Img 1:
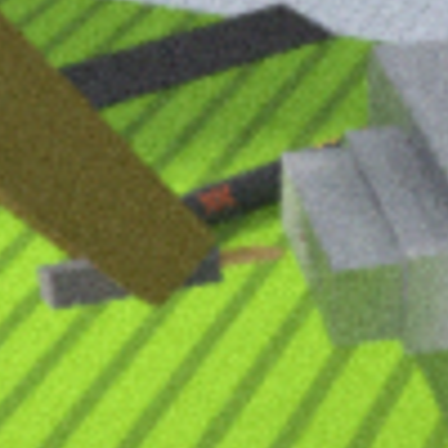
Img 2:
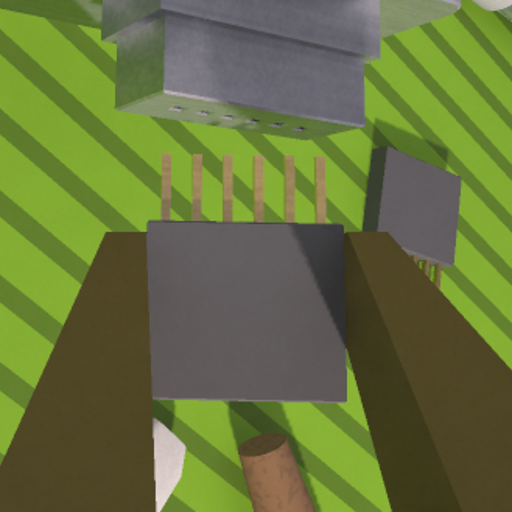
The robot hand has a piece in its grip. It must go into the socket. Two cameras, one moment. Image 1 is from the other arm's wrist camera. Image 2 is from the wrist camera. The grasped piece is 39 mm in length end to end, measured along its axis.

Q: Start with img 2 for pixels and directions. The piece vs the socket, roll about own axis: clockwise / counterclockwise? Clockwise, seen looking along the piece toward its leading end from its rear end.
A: counterclockwise
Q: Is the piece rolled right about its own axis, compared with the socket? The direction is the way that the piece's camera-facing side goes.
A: no
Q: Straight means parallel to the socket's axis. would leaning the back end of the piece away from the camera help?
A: no
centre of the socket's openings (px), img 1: (305, 246)
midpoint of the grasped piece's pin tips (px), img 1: (270, 250)
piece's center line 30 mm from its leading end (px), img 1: (97, 278)
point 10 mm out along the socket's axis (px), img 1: (248, 253)
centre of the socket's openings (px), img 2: (242, 119)
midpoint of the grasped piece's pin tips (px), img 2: (242, 155)
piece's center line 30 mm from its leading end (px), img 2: (243, 340)
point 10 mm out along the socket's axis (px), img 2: (242, 178)
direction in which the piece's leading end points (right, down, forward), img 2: [0.02, -0.99, 0.15]
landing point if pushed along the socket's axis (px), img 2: (243, 119)
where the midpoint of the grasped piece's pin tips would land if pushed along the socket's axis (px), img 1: (305, 246)
